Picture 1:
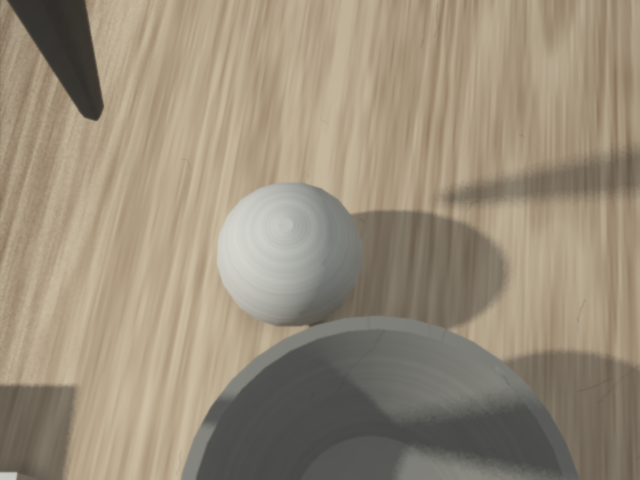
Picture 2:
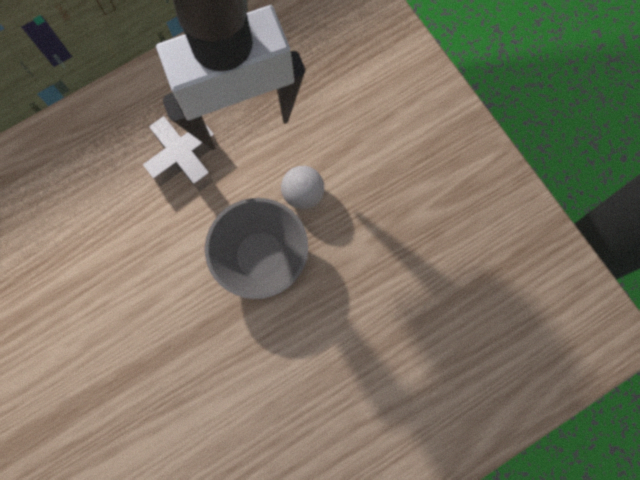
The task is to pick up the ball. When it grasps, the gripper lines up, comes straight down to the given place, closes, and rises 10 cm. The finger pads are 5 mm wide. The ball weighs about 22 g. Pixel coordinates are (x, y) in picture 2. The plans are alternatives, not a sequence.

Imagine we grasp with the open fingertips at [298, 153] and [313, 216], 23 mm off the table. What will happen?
It's held firmly, and lifts cleanly.

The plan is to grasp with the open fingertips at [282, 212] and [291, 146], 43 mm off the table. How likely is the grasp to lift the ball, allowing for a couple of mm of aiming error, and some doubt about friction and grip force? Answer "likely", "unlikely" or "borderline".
unlikely

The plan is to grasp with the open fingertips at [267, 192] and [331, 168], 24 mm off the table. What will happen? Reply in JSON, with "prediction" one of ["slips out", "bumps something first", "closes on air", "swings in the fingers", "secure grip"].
{"prediction": "secure grip"}
